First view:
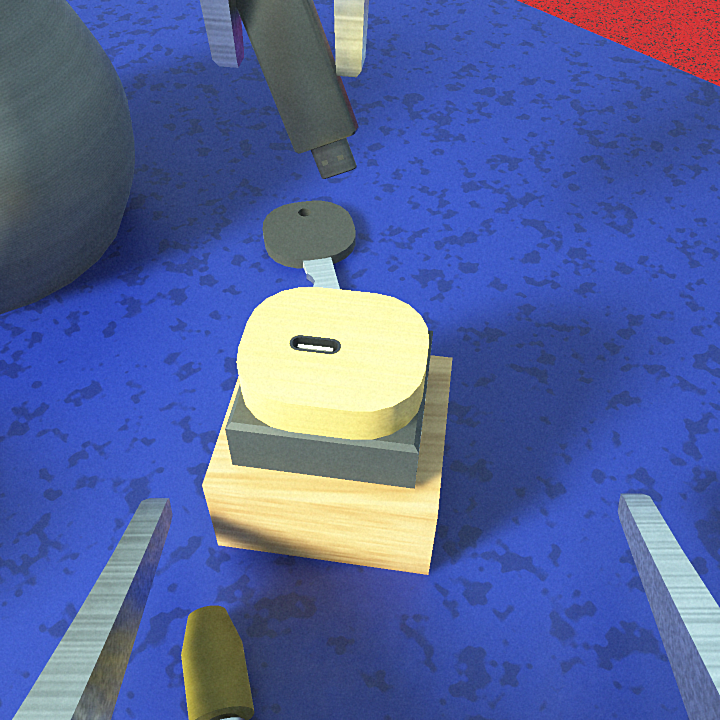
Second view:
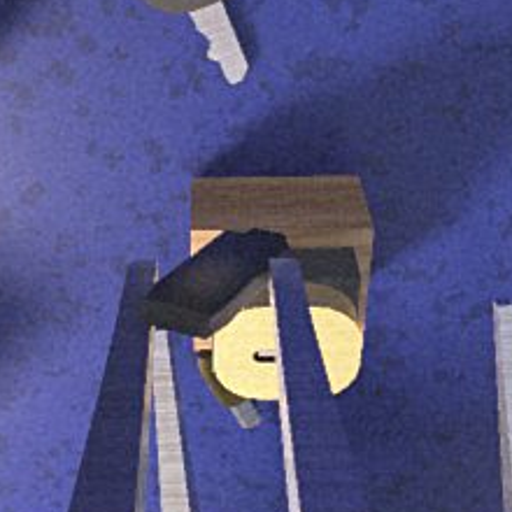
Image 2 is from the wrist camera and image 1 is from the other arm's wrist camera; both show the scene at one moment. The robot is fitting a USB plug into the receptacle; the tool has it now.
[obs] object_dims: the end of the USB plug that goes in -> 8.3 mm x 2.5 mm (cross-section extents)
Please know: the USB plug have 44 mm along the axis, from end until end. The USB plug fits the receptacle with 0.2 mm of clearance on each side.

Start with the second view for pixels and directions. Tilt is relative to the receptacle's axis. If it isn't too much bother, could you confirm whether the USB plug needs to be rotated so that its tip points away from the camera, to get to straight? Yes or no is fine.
No

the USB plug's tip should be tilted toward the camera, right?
yes

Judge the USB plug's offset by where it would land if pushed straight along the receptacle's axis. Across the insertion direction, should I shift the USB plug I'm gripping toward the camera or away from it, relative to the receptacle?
I should shift it away from the camera.

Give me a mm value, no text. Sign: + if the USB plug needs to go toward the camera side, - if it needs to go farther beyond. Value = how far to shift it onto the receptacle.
-42.8

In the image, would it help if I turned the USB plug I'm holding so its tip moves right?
No

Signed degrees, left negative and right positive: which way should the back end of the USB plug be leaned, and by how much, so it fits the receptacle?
+22°
